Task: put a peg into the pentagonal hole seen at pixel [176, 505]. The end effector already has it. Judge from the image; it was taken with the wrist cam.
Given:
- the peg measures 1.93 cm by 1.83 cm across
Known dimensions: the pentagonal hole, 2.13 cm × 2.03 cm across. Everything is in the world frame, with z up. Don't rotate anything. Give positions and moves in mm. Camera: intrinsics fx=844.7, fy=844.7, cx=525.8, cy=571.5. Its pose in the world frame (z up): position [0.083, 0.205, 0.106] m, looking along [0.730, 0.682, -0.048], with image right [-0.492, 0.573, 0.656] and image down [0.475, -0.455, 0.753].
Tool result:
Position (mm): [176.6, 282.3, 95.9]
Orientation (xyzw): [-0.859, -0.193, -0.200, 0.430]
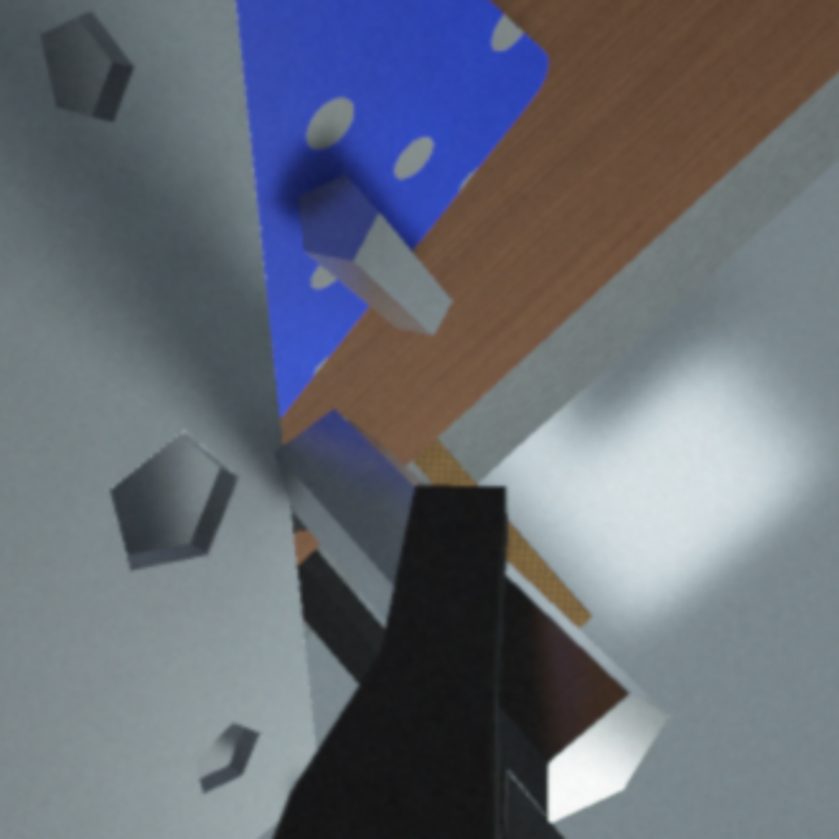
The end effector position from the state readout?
[176.6, 282.3, 95.9]

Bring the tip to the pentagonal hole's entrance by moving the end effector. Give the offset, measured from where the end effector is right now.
[-1.2, -27.4, -4.2]
